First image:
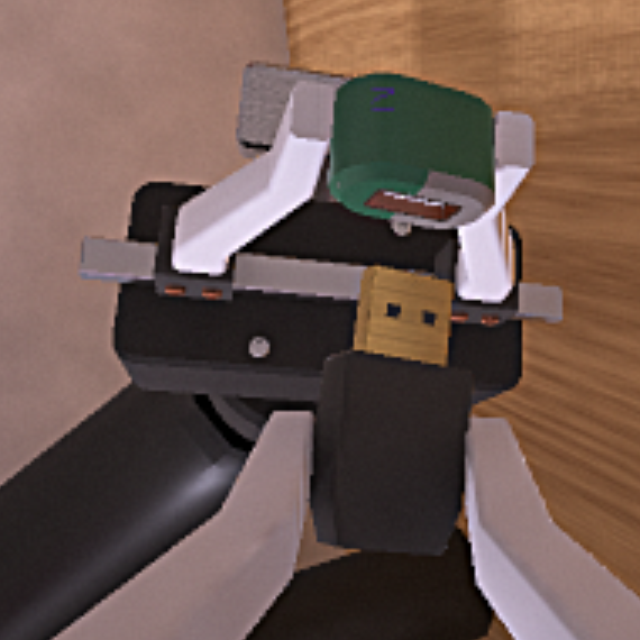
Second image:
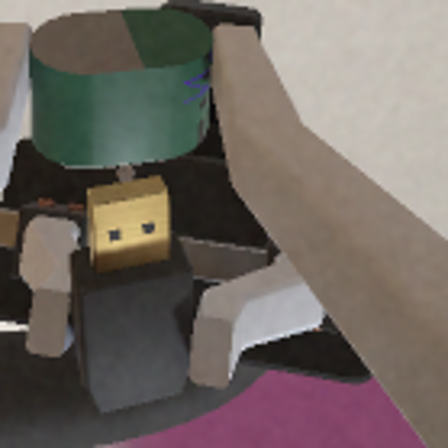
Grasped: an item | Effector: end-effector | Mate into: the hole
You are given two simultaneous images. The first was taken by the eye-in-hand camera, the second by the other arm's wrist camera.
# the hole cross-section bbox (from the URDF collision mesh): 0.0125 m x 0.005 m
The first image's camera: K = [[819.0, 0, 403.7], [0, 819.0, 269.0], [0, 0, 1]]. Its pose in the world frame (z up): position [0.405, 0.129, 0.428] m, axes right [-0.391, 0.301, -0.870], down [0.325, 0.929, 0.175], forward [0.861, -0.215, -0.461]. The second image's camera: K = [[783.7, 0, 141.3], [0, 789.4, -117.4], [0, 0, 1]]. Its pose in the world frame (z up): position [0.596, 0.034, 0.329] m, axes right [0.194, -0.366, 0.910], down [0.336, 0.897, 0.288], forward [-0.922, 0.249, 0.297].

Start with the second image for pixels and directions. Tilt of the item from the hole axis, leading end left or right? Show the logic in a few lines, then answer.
Leading end at [127, 189]
30 mm back along its center line: [134, 355]
If it were straight, that would be at [121, 337]
The difference has a component of 13.1 px right
At about 6.1 px/mm, that's 13.1 / 6.1 = 2.1 mm
Its rear end leans asin(2.1 / 30) = 4° that way, so its leading end points left
So: left

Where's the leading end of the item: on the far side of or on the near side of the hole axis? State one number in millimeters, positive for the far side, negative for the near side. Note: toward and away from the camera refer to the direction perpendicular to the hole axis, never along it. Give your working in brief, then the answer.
Leading end at [127, 189], hole at [119, 137]
Gap along the axis ≈ 12.4 mm
Pushed straight in, it lands at [129, 121]
Its miss has a component of 16.4 px to the far side
Scale that way ≈ 4.35 px/mm
Offset = 16.4 / 4.35 = 3.8 mm
So: 3.8

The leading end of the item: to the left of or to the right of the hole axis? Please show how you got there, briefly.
Leading end at [127, 189], hole at [119, 137]
Gap along the axis ≈ 12.4 mm
Pushed straight in, it lands at [129, 121]
Its miss has a component of 9.8 px right
Scale that way ≈ 6.86 px/mm
Offset = 9.8 / 6.86 = 1.4 mm
So: right

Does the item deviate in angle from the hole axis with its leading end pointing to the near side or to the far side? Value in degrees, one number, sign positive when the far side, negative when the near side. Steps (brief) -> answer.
Leading end at [127, 189]
30 mm back along its center line: [134, 355]
If it were straight, that would be at [121, 337]
The difference has a component of 19.3 px to the near side
At about 5.45 px/mm, that's 19.3 / 5.45 = 3.5 mm
Its rear end leans asin(3.5 / 30) = 7° that way, so its leading end points to the far side
So: 7

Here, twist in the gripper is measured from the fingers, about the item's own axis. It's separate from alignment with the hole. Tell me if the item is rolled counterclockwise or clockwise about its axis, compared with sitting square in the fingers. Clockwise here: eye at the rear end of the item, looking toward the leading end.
clockwise

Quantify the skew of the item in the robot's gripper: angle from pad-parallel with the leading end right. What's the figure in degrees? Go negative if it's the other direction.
-4
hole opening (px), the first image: [413, 206]
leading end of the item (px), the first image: [408, 276]
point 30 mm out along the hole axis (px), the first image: [411, 410]
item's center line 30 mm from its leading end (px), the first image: [384, 504]
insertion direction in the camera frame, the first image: [0.01, -0.93, 0.36]
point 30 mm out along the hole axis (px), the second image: [114, 298]
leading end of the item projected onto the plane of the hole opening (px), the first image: [409, 194]

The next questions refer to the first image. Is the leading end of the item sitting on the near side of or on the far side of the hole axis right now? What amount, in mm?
near side, 4.0 mm

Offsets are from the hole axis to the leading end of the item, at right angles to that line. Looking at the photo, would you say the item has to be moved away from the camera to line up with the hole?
Yes
